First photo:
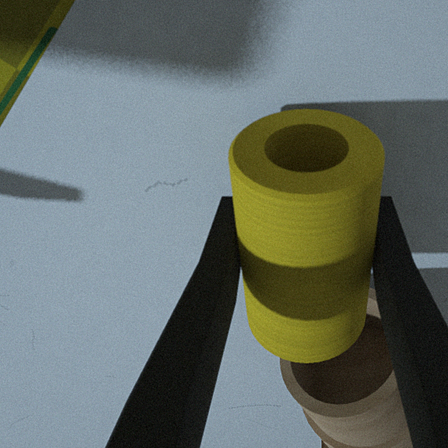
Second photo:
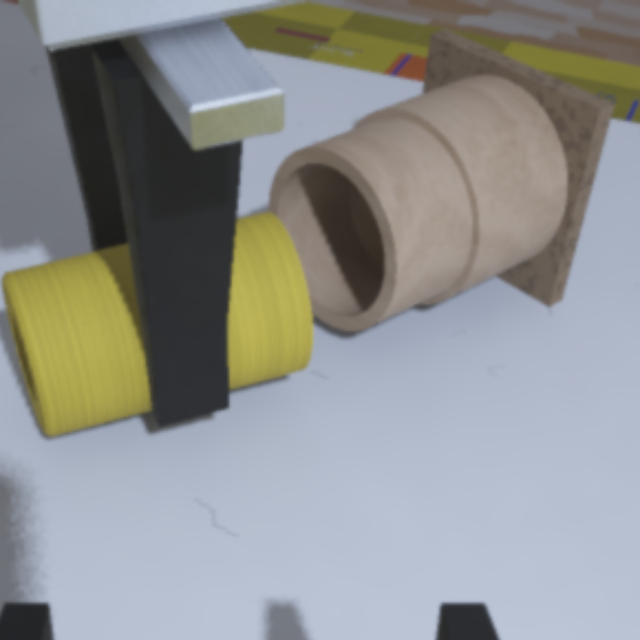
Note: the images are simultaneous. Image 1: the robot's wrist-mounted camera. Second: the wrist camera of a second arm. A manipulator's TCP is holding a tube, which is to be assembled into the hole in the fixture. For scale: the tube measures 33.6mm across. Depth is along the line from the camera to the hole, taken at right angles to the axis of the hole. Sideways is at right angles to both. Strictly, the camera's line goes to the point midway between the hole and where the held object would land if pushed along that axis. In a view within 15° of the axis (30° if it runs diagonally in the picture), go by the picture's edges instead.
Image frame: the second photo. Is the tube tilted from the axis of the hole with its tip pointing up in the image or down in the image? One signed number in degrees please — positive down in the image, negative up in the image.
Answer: 9

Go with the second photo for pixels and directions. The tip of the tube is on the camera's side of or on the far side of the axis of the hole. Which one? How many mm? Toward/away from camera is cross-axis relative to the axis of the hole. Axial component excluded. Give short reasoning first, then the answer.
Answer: The second photo: tip at (282, 292), hole at (329, 242)
The first photo: tip at (306, 308), hole at (343, 345)
Let g be the gap along the axis, d the offset away from the second photo's camera, and s the offset downward in the second photo
s ≈ 5.8 mm
In the second photo it looks 12.8 mm out along the axis: 0.79 g + 0.62 d - 0.01 s = 12.8
In the first photo it looks -3.3 mm across the axis (right is positive): 0.97 d - 0.26 s = -3.3
Solving: g = 17.7 mm, d = -1.8 mm
Answer: 1.8 mm to the camera's side

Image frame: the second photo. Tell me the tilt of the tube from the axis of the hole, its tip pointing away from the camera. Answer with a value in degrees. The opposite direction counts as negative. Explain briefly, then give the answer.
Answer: If it were straight, the tube would be seen about 55° from end-on
It's seen about 73° from end-on
Its rear end leans 73 - 55 = 18° away from the camera, so its tip points towards the camera
Answer: -18
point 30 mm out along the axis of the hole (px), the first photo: (309, 290)
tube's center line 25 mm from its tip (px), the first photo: (306, 246)
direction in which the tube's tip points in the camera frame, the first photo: [0.00, 0.80, 0.60]
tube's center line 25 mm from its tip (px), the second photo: (169, 320)
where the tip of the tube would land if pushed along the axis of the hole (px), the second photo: (344, 265)
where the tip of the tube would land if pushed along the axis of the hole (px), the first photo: (326, 338)
